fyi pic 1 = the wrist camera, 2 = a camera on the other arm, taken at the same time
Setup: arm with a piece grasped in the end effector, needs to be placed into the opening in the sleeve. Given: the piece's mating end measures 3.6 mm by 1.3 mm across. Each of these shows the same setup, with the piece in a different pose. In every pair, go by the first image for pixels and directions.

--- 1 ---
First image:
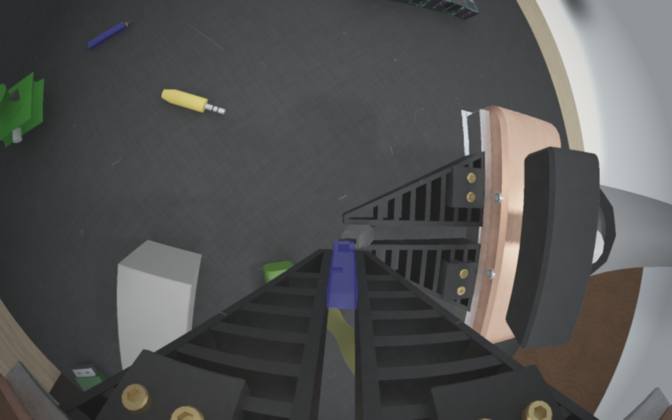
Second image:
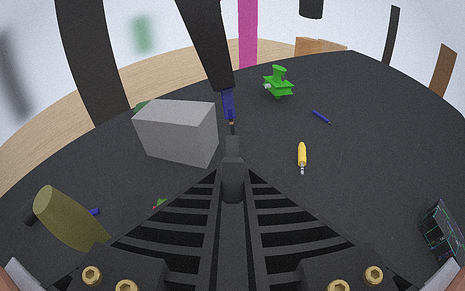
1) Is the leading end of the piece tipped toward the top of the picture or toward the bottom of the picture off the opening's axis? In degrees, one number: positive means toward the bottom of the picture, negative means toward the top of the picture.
-9
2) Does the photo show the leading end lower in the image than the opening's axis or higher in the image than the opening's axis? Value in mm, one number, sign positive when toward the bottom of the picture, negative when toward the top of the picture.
-0.4
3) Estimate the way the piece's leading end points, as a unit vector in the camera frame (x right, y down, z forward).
[0.04, -0.22, 0.98]

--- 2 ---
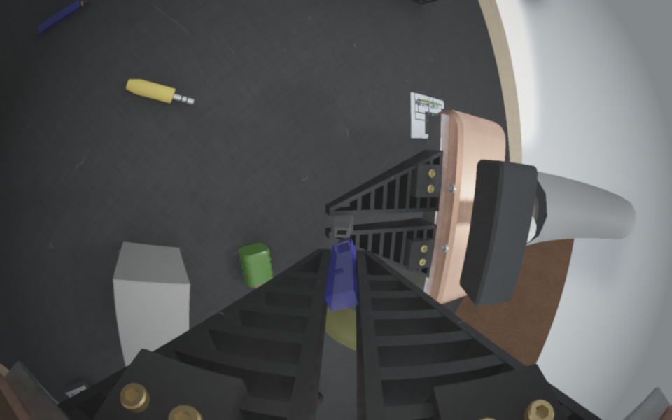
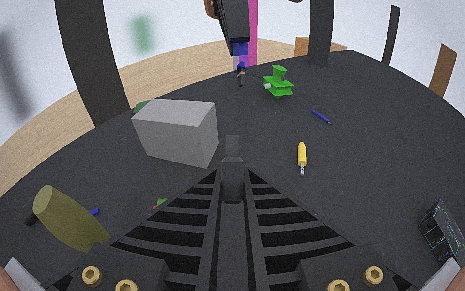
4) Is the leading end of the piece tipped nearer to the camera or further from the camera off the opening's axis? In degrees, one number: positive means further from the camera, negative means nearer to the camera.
0
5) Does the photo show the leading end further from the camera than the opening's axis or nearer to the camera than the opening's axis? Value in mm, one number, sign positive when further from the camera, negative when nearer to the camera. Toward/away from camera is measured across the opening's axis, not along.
-3.2
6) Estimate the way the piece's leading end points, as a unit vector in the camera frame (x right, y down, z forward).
[0.04, -0.22, 0.98]
